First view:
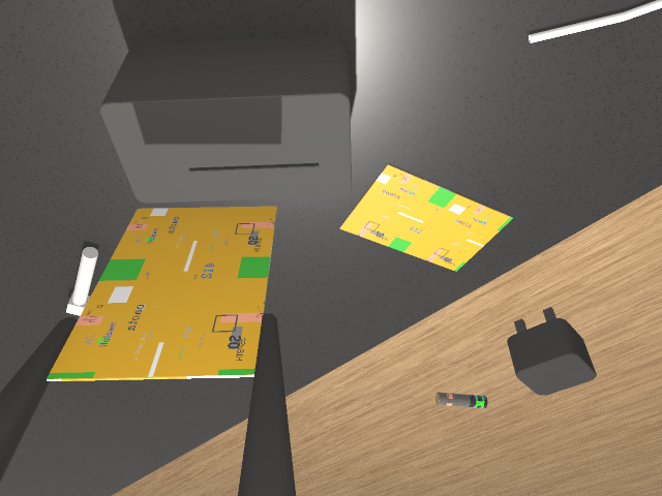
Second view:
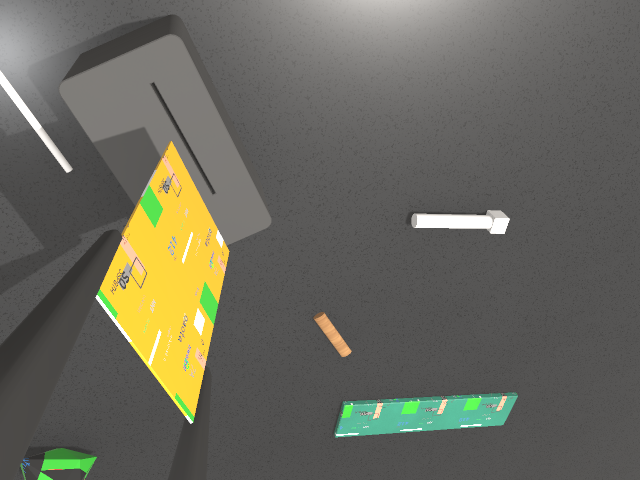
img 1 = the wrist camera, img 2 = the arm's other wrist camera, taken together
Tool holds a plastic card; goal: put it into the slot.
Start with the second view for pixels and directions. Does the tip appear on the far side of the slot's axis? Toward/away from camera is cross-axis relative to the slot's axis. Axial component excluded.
yes
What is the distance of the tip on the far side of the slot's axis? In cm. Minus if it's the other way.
1.46
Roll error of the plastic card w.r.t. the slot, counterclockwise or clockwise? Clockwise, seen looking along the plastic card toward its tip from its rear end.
clockwise
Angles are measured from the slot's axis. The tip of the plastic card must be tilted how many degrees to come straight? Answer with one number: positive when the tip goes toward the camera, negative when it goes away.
-4°
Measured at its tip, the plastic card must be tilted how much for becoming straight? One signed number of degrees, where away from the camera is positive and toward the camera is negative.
+4°
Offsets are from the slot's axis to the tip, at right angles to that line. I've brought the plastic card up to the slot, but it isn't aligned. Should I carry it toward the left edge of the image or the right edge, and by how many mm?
The left edge, 5.5 mm
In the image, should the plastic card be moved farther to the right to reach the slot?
No
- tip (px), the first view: (207, 208)
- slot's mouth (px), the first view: (253, 167)
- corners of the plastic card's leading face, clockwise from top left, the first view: (141, 208), (273, 205), (273, 207), (141, 210)
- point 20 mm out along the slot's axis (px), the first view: (249, 199)
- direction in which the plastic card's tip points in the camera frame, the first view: [-0.02, -0.57, 0.82]
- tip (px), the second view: (201, 200)
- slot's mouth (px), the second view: (185, 142)
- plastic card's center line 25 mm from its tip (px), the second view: (189, 235)
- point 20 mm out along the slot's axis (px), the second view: (185, 161)
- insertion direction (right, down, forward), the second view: [-0.22, -0.52, 0.83]
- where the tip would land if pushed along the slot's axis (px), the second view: (199, 173)
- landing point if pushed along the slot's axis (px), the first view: (216, 166)
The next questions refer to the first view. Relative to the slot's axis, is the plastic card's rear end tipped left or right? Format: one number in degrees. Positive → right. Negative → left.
-3
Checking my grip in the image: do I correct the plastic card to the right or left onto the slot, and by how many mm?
Right, 15.1 mm
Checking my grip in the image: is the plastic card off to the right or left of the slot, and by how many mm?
Left, 15.1 mm
